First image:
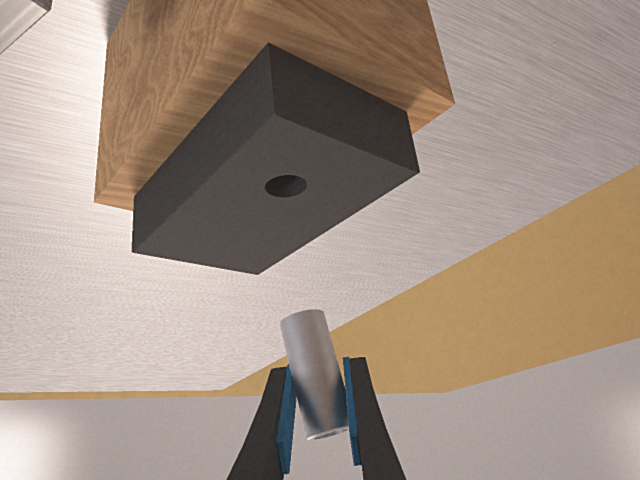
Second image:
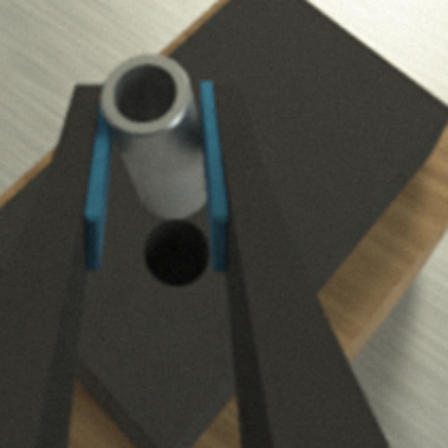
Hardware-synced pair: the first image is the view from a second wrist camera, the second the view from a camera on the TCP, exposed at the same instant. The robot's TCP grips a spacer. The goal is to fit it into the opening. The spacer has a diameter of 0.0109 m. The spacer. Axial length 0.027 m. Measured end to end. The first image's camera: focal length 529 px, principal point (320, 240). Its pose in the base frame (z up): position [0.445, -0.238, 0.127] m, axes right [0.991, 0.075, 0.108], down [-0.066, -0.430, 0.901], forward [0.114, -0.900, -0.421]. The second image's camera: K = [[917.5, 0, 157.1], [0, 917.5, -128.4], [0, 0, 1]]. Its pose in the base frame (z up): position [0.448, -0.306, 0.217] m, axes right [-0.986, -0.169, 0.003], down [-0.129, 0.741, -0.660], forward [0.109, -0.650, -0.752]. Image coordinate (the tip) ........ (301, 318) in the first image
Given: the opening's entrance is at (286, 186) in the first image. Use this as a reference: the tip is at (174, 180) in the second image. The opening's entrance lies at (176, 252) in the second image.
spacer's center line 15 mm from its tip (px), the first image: (317, 380)
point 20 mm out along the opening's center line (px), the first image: (292, 253)
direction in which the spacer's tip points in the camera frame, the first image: [-0.25, -0.87, 0.43]
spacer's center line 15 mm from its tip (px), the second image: (159, 134)
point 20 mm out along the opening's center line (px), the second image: (179, 208)
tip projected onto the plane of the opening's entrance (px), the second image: (170, 270)
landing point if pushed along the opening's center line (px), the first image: (288, 180)
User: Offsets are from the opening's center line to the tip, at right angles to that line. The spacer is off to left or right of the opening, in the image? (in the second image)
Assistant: Left
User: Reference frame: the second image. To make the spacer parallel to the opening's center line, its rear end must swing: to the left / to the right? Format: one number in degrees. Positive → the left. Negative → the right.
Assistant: -8.6
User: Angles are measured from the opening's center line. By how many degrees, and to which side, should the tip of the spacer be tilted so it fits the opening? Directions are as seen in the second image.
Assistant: 8.6° to the left
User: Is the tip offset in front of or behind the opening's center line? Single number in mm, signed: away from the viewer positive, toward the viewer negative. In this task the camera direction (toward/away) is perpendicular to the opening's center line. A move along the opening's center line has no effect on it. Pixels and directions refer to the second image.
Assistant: -3.1
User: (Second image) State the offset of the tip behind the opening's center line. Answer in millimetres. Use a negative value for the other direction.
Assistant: -3.1
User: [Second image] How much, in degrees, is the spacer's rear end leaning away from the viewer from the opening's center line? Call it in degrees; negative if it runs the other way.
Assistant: -1.1
